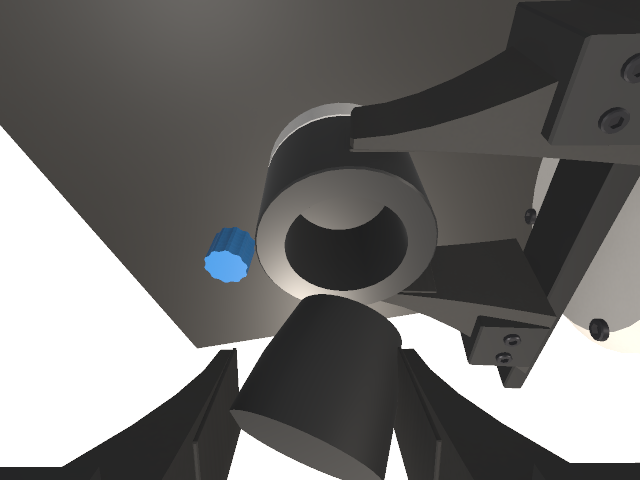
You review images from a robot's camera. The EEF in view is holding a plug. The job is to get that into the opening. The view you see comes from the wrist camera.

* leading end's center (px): (347, 327)
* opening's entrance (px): (346, 248)
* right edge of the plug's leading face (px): (401, 343)
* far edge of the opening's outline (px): (349, 290)
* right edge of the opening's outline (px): (407, 243)
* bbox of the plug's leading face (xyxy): [298, 294, 401, 356]
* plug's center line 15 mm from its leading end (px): (321, 396)
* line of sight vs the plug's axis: 64°
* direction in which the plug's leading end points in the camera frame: [0.37, -0.72, 0.59]
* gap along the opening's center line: 1.41 cm
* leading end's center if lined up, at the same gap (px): (350, 296)

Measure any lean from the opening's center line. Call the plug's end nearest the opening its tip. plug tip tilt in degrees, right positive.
23

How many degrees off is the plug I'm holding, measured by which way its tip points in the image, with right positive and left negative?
23°

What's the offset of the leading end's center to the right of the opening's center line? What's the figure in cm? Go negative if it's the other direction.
-0.11

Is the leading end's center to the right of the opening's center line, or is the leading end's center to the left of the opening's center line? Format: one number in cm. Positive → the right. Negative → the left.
-0.11

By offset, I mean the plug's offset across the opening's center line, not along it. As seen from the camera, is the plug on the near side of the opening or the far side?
far

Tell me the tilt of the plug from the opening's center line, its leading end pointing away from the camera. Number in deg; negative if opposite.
-9

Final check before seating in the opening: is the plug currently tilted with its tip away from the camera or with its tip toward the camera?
It is tilted with its tip 9° toward the camera.
